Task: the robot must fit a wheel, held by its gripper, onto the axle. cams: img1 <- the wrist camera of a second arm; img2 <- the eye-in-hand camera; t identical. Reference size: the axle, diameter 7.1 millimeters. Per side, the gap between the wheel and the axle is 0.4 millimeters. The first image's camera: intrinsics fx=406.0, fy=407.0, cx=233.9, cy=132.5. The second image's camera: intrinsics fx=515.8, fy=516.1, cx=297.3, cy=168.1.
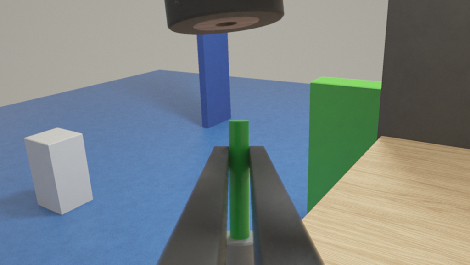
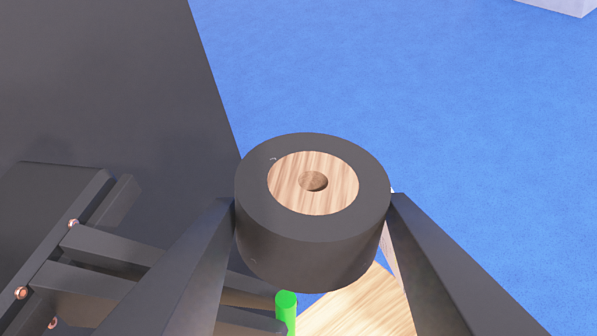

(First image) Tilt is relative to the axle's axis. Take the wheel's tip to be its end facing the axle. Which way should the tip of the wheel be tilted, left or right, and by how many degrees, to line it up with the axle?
Left, 6 degrees
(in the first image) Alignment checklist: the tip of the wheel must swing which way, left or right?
left
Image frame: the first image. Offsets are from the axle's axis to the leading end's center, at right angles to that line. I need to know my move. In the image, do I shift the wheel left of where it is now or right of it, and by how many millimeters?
Right of it, 3.9 mm
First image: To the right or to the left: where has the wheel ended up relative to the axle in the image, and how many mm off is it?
To the left, 3.9 mm
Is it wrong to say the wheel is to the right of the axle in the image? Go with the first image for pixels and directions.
Yes
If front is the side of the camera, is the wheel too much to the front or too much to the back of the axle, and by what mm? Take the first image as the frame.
Too much to the back, 5.1 mm.
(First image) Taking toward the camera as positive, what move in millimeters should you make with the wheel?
5.1 mm
